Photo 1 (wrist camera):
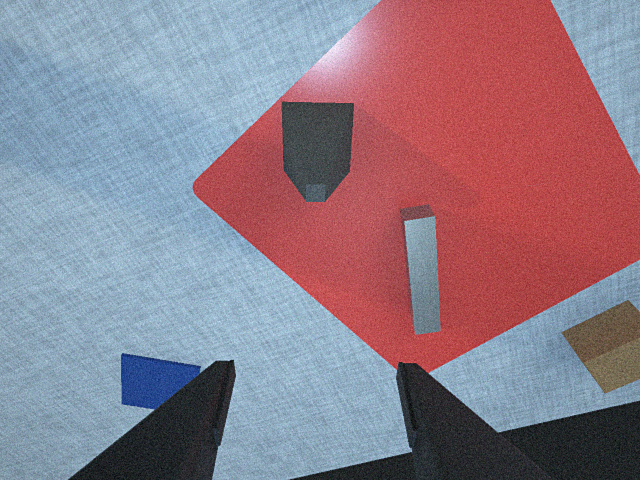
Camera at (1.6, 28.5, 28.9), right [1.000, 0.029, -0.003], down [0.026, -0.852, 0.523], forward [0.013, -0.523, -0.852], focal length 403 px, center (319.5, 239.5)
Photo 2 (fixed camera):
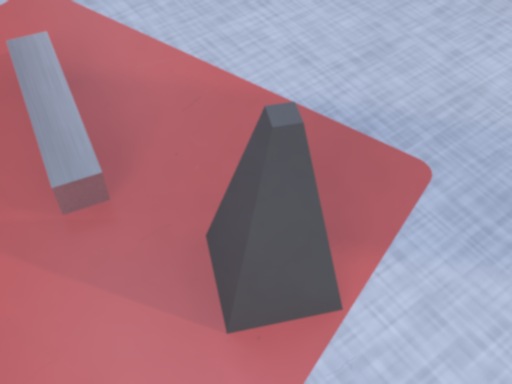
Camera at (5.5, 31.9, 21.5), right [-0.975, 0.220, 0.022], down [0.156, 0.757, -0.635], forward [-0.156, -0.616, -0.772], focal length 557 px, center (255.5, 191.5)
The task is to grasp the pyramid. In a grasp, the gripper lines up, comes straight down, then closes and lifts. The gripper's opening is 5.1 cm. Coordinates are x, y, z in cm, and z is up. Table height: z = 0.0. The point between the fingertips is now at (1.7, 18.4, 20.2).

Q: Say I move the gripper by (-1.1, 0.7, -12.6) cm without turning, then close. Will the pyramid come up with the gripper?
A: Yes.

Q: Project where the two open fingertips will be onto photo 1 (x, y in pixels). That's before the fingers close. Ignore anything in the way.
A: (255, 183) and (345, 184)

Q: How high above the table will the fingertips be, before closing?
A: 7.6 cm

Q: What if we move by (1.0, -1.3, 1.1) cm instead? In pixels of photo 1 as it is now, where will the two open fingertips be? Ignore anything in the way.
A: (264, 426) and (429, 428)

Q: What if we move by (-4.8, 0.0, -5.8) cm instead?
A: (148, 259) and (265, 260)

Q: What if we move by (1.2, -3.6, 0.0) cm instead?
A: (275, 437) and (416, 438)

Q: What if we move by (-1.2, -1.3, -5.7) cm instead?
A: (233, 286) and (346, 288)
